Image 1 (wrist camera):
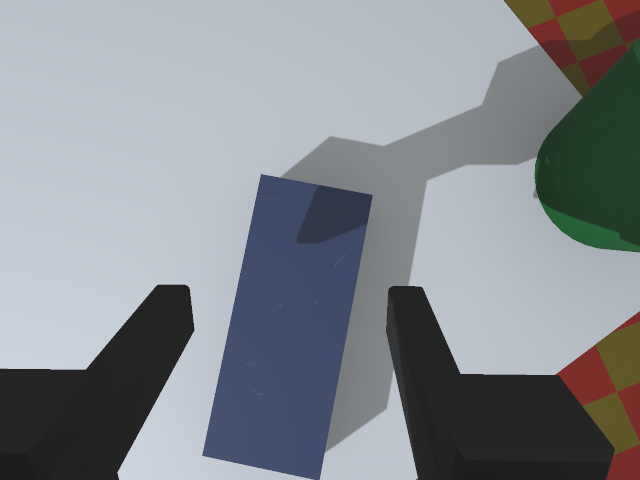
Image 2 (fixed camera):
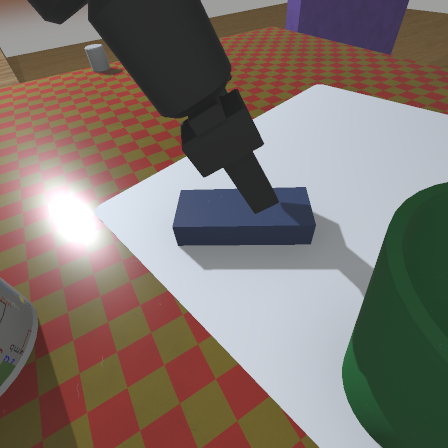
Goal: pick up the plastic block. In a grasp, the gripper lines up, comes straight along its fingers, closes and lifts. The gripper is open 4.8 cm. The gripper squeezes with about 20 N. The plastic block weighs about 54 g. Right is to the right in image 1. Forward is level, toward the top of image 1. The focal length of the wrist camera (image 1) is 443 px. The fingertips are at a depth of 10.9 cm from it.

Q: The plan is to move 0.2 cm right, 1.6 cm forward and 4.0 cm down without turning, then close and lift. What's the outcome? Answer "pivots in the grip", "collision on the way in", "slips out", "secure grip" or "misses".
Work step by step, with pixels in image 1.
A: Open fingertips: (235, 254) and (377, 255)
Their height above the table: 0.8 cm
Way in: clear.
The fingers overlap it by 1.5 cm from their tips.
Width at the pads: 3.9 cm
Once gripped, the pads press on it about 10° from head-on.
Weight: about 54 g
Center of mass: (291, 319)
The pads can hold that.
Answer: secure grip
